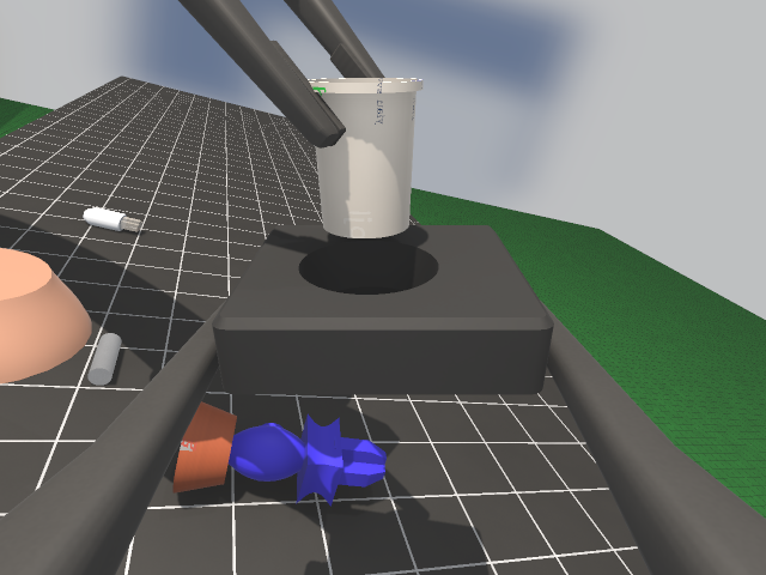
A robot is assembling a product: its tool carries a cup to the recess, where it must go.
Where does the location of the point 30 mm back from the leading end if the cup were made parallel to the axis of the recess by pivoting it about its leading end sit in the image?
x=364, y=101
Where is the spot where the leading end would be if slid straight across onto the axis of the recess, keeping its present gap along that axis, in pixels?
x=368, y=242
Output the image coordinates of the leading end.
x=366, y=224
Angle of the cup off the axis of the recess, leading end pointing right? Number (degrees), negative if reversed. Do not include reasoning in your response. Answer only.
+0.3
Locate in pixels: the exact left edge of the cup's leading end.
x=323, y=224
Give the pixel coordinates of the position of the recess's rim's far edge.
x=368, y=240
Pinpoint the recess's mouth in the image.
x=368, y=264
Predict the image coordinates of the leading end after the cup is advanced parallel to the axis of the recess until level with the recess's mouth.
x=366, y=244
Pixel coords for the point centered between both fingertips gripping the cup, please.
x=369, y=131
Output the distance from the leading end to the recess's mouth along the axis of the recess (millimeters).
6 mm
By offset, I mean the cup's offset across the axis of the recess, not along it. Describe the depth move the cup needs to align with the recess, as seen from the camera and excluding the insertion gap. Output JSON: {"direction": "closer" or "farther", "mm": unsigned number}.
{"direction": "closer", "mm": 14}
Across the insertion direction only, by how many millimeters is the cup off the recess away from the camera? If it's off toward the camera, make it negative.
+14 mm
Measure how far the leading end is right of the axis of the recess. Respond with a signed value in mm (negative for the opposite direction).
-1
